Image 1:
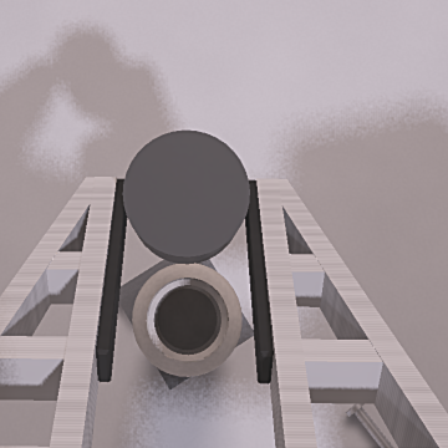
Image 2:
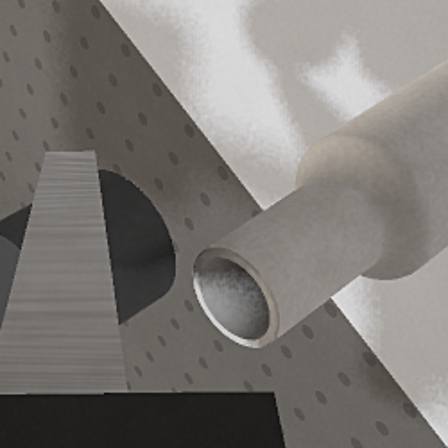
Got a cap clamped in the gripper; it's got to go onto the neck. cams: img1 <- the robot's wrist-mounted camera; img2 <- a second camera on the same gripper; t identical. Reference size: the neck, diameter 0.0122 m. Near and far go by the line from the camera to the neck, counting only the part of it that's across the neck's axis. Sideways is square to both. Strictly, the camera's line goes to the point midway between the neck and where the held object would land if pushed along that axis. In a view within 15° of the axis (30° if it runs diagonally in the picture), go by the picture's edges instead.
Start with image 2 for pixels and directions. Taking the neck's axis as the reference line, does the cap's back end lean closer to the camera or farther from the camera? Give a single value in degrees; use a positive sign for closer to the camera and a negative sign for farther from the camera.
0.0

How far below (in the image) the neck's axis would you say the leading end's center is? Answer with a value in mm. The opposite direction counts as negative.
-12.6

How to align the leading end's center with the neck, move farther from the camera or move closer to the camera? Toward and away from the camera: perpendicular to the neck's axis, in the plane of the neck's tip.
Closer
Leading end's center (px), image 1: (186, 207)
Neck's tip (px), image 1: (187, 319)
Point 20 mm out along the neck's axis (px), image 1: (188, 320)
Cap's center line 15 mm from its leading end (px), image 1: (186, 194)
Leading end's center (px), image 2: (125, 234)
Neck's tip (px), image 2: (233, 298)
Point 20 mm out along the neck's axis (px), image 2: (98, 394)
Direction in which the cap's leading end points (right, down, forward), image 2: [0.74, -0.38, 0.56]
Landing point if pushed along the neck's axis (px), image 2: (125, 233)
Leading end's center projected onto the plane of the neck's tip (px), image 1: (186, 207)
